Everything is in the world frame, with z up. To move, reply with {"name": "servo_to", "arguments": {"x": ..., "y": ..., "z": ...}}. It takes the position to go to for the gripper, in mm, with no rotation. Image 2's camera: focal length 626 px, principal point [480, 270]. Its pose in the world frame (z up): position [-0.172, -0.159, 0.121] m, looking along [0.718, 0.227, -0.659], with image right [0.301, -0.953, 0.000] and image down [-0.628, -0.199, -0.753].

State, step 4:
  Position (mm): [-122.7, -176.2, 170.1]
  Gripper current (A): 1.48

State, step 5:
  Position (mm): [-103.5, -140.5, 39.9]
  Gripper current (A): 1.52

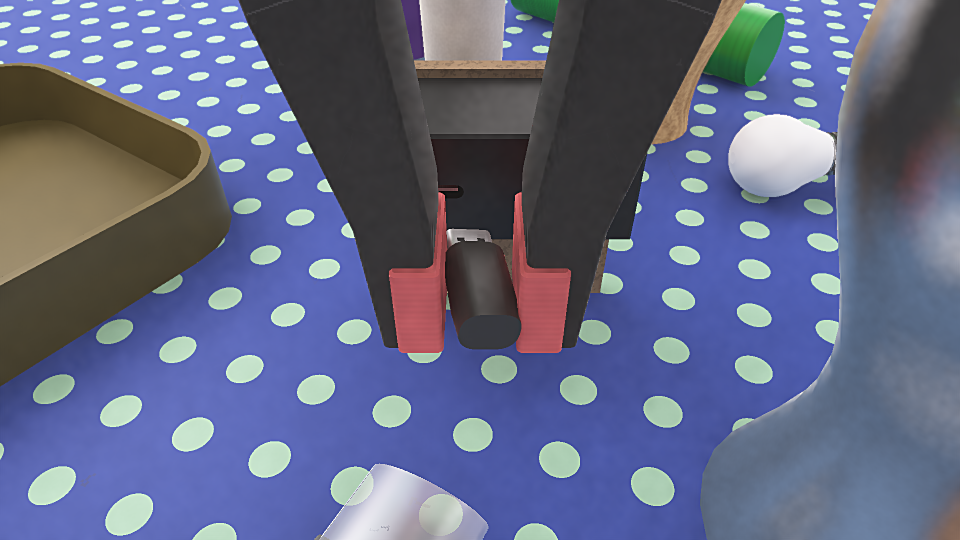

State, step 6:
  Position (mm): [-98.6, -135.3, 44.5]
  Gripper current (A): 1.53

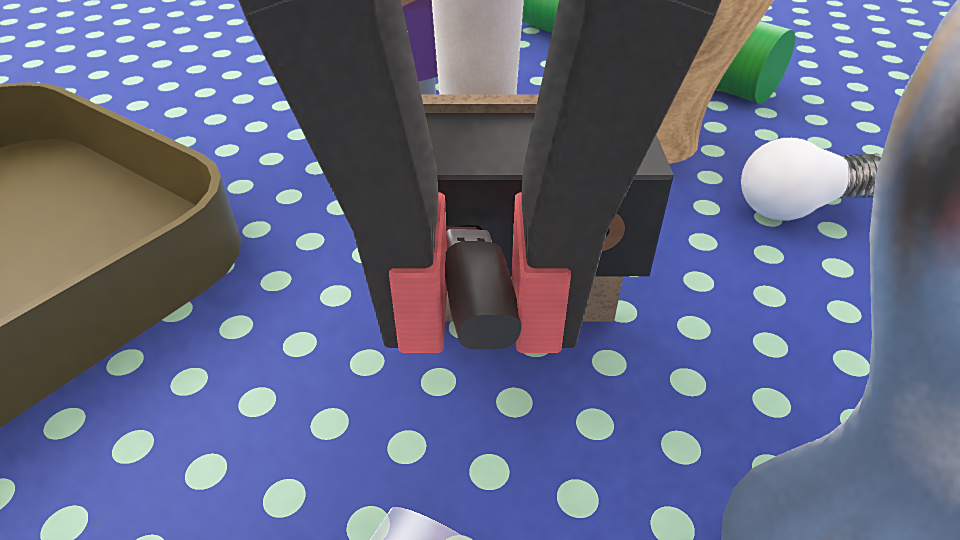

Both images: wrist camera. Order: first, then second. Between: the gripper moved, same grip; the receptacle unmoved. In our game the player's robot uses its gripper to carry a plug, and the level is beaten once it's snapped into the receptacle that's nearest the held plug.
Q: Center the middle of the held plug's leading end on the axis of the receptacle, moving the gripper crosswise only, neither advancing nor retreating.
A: {"name": "servo_to", "arguments": {"x": -99.1, "y": -133.7, "z": 42.6}}
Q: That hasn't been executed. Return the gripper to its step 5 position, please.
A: {"name": "servo_to", "arguments": {"x": -103.5, "y": -140.5, "z": 39.9}}
